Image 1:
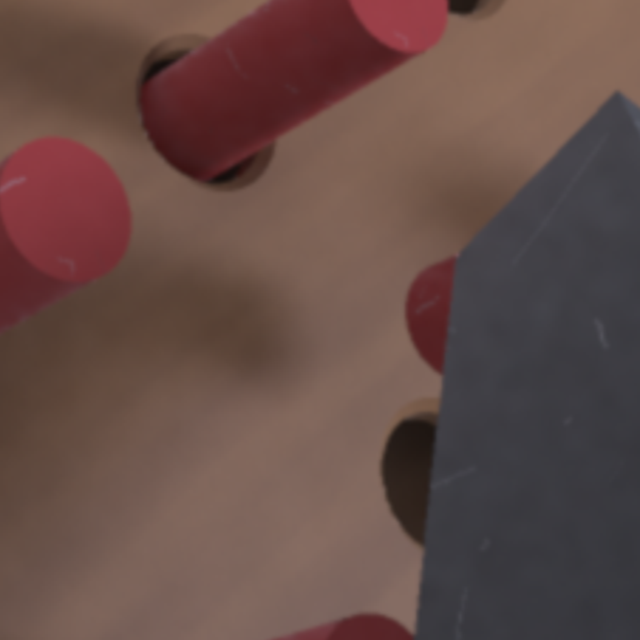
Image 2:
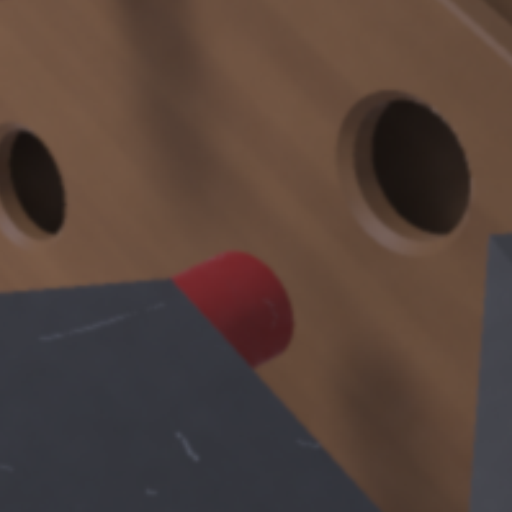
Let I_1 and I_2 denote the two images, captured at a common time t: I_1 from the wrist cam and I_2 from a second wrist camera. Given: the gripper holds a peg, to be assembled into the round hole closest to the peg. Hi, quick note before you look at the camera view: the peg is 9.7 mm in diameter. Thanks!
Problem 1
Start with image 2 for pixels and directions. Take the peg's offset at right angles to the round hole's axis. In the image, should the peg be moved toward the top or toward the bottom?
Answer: Top
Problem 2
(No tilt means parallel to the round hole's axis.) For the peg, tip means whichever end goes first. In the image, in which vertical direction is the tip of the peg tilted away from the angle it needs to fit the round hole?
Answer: Up
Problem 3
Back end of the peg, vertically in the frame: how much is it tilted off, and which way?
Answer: 5°, down
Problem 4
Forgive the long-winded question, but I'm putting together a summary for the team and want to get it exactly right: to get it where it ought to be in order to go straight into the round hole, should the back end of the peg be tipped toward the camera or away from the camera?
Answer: Away
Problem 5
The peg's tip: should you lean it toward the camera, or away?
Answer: toward
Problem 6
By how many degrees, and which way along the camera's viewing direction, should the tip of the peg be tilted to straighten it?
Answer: 3° toward the camera
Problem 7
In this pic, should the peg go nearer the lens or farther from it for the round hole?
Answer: Nearer
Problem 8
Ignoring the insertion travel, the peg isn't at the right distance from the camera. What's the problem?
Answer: It's too far from the camera.
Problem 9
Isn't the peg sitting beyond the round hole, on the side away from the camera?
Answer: Yes
